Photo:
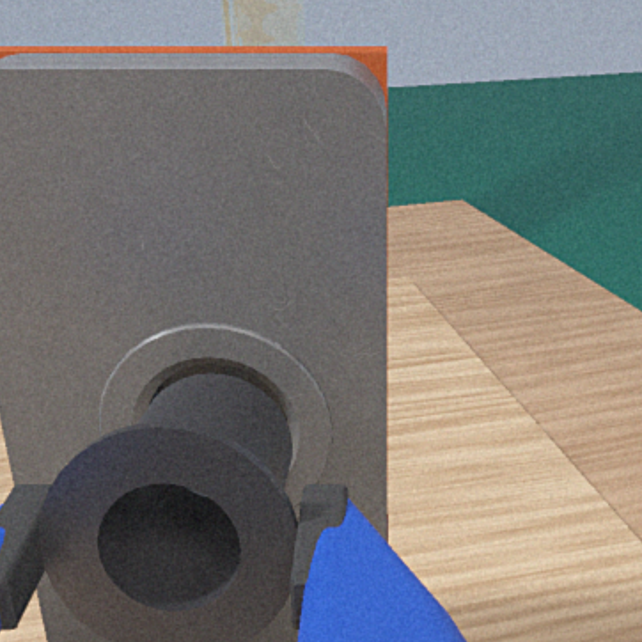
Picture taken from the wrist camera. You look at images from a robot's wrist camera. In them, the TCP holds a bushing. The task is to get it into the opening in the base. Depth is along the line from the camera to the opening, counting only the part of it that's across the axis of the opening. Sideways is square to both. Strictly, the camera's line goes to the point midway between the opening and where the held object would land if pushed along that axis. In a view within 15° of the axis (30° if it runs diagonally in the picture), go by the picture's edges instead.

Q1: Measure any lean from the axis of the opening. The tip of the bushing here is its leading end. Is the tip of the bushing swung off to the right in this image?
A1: Yes.

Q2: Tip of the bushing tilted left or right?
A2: Right

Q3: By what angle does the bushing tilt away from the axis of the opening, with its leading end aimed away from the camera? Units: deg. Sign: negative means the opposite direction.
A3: +7

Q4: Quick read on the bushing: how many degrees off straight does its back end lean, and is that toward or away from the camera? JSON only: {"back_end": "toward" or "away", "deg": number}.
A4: {"back_end": "toward", "deg": 7}

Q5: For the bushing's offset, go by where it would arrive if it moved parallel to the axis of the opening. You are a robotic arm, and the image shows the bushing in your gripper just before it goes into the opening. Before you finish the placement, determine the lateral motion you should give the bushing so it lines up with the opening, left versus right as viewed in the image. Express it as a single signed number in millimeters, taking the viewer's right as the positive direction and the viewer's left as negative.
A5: -0.7 mm

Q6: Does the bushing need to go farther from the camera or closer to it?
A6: Farther from the camera, by 4.6 mm.
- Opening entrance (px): (215, 433)
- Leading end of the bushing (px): (216, 446)
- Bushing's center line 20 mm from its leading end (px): (191, 501)
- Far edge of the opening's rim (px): (197, 491)
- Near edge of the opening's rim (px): (235, 372)
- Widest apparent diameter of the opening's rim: 145 px
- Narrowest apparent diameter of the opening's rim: 123 px
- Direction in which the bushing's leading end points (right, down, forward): [0.01, -0.36, 0.93]
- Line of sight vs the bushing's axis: 24°
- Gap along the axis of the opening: 11.5 mm
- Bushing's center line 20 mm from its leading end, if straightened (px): (193, 517)
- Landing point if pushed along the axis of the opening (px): (227, 412)
